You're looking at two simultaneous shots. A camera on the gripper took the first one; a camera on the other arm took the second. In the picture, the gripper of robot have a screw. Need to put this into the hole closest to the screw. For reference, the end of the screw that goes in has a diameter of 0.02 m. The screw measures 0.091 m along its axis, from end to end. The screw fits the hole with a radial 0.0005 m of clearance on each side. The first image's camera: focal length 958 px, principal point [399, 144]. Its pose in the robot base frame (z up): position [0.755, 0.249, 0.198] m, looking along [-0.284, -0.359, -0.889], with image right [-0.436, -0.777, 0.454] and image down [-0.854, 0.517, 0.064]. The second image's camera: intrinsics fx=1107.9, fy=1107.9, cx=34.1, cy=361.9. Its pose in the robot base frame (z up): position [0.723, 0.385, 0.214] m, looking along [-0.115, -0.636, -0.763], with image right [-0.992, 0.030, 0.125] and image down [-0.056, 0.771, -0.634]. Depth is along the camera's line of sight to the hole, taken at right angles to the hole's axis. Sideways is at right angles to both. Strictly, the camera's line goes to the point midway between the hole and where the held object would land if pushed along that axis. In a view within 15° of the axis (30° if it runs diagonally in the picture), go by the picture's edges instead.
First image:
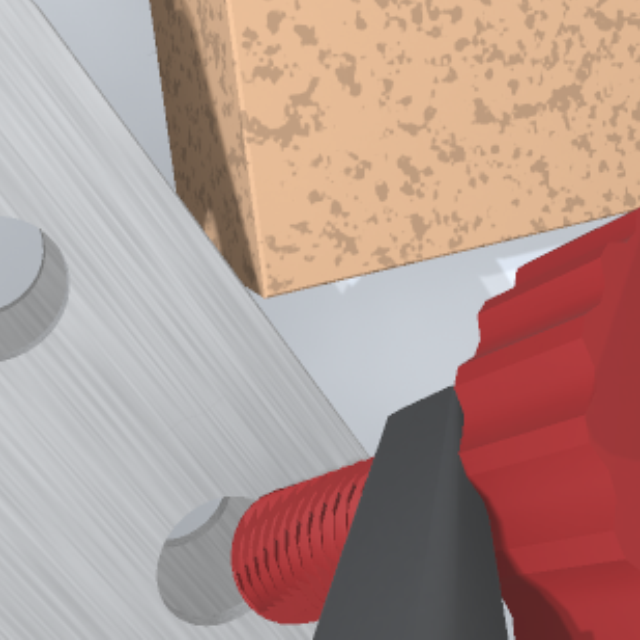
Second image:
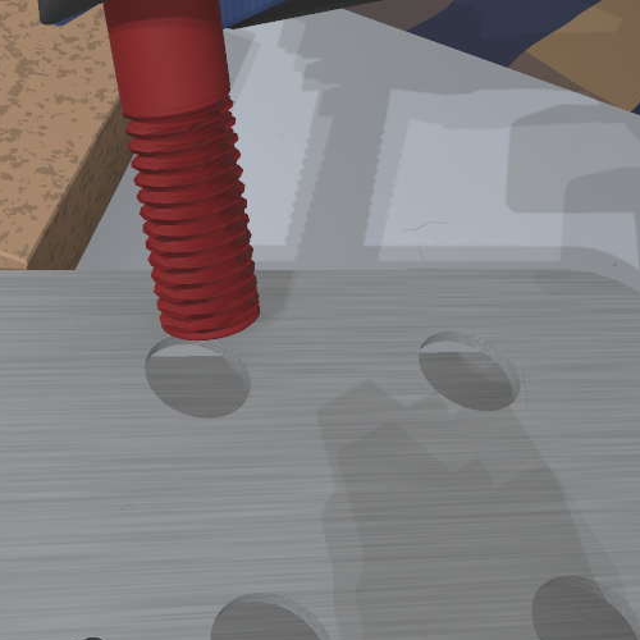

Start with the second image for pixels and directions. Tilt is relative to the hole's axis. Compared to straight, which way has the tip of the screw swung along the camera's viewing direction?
Toward the camera

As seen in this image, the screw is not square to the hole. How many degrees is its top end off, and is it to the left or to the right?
26 degrees, to the left

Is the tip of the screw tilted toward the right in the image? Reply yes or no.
yes

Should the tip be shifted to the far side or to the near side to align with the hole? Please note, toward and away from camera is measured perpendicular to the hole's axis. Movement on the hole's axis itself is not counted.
near side

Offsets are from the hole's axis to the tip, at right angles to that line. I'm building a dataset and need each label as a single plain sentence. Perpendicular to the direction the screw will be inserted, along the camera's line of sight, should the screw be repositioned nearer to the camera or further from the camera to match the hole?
It should be repositioned nearer to the camera.
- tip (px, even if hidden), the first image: [285, 555]
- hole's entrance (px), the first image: [222, 560]
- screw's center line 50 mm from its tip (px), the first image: [485, 509]
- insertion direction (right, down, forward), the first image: [-0.45, -0.06, 0.89]
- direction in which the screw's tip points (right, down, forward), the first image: [-0.57, 0.41, 0.71]
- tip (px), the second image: [210, 318]
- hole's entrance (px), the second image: [197, 374]
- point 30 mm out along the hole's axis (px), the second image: [238, 267]
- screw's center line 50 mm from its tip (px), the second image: [170, 63]
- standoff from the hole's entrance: 7.4 mm
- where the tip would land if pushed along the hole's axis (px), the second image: [201, 343]
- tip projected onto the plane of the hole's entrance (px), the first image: [269, 535]

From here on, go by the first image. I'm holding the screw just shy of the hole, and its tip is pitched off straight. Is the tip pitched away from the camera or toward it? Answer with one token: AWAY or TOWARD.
AWAY

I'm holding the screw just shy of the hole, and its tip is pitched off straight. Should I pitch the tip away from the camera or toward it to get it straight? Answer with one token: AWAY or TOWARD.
TOWARD
